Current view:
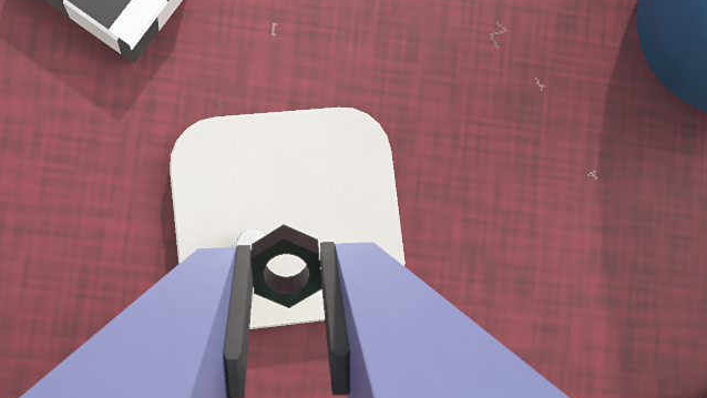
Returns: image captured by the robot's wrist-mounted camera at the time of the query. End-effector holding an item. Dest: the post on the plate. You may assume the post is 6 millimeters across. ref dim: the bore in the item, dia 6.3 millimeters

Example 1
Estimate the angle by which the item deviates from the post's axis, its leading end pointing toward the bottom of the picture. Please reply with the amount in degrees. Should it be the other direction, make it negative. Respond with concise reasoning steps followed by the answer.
Leading end at (286, 257)
10 mm back along its center line: (286, 292)
If it were straight, that would be at (296, 255)
The difference has a component of 36.6 px toward the bottom of the picture
At about 7.53 px/mm, that's 36.6 / 7.53 = 4.9 mm
Its rear end leans asin(4.9 / 10) = 29° that way, so its leading end points toward the top of the picture
Final answer: -29

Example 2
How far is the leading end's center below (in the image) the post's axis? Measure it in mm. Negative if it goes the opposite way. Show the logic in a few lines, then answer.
Leading end at (286, 257), post at (253, 245)
Gap along the axis ≈ 17.1 mm
Pushed straight on, it lands at (272, 260)
Its miss has a component of 15.5 px toward the bottom of the picture
Scale that way ≈ 5.92 px/mm
Offset = 15.5 / 5.92 = 2.6 mm
Final answer: 2.6

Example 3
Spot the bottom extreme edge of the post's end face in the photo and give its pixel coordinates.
(253, 262)

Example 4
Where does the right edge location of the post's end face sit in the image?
(270, 245)

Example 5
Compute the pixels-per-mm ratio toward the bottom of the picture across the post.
5.9

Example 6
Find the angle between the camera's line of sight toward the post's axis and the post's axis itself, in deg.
6°

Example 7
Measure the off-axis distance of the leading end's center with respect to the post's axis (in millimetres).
4.2 mm
